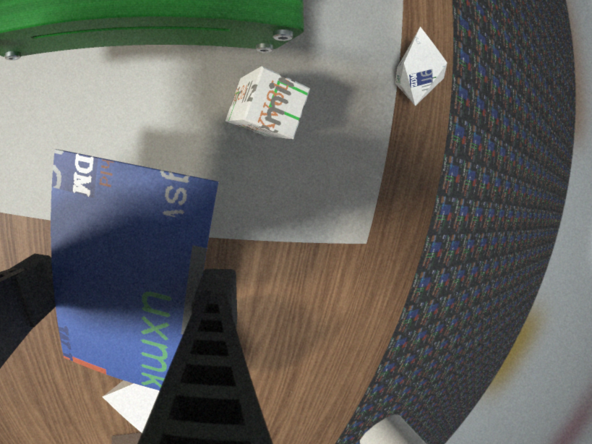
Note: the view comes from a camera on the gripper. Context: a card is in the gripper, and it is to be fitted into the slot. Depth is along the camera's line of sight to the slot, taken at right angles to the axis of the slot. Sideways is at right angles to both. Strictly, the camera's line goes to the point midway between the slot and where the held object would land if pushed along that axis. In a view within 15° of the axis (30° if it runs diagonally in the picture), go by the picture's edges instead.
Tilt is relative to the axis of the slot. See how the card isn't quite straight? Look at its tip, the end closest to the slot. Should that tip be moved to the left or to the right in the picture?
Left
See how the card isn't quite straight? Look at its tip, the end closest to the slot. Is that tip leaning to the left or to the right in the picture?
Right
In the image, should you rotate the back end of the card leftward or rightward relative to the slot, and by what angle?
Rightward, 11°
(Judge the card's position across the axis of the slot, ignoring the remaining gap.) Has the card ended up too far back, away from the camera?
Yes
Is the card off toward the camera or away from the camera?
away from the camera
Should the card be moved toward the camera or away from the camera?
toward the camera
